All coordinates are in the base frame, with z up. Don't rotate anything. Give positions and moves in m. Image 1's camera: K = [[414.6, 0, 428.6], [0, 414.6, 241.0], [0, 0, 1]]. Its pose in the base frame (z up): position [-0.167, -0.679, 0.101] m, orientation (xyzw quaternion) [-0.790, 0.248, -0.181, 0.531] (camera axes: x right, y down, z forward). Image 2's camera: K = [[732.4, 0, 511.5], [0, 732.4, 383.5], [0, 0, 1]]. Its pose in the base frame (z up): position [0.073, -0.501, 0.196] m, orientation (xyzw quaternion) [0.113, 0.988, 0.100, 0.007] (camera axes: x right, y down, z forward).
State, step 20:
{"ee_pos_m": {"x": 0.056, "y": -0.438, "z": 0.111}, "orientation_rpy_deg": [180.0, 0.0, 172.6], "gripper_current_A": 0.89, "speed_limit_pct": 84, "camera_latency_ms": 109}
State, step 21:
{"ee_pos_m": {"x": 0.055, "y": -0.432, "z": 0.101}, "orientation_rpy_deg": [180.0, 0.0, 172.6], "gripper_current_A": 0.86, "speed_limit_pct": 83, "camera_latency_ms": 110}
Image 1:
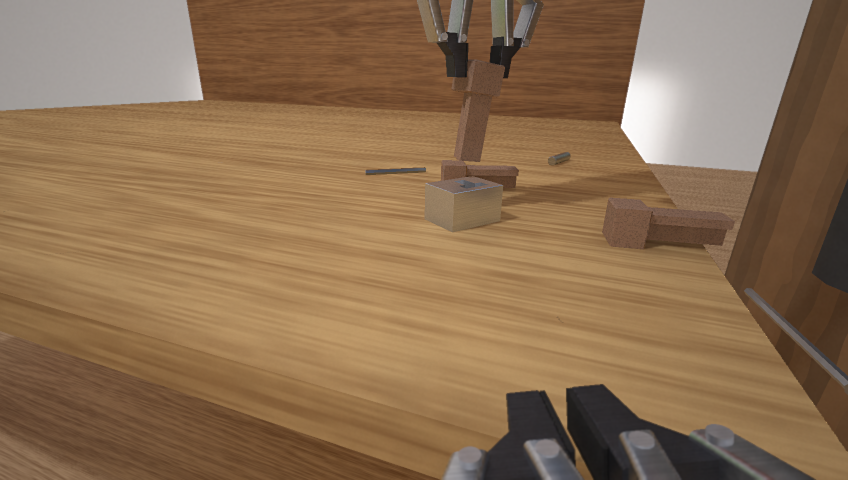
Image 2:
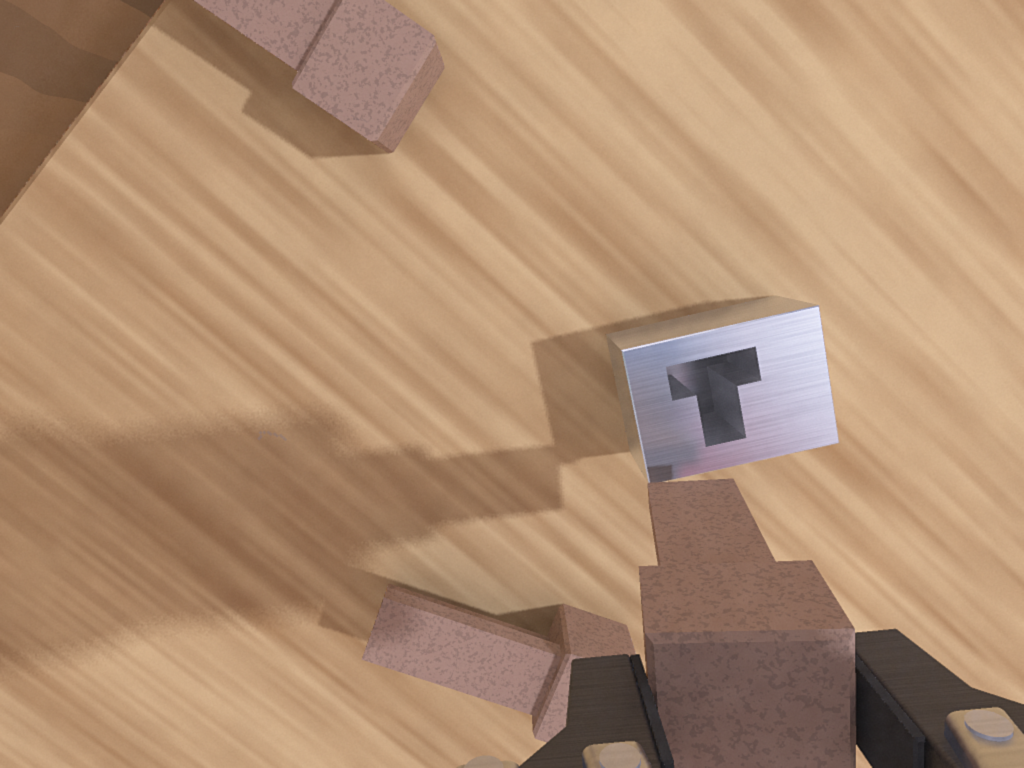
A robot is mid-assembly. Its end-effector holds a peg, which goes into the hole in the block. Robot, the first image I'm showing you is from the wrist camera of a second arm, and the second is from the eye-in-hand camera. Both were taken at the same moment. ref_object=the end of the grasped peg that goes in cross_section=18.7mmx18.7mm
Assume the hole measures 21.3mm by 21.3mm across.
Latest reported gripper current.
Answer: 0.86 A
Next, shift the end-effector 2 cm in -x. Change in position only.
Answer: {"x": -0.020, "y": 0.000, "z": 0.000}
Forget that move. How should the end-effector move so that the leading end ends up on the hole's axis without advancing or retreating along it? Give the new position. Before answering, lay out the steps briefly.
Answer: Now at {"x": 0.055, "y": -0.432, "z": 0.101}
Move by {"x": -0.014, "y": -0.022, "z": 0.000}
x: 0.055 - 0.014 = 0.041
y: -0.432 - 0.022 = -0.454
z: 0.101 + 0.000 = 0.101
=> {"x": 0.041, "y": -0.454, "z": 0.101}
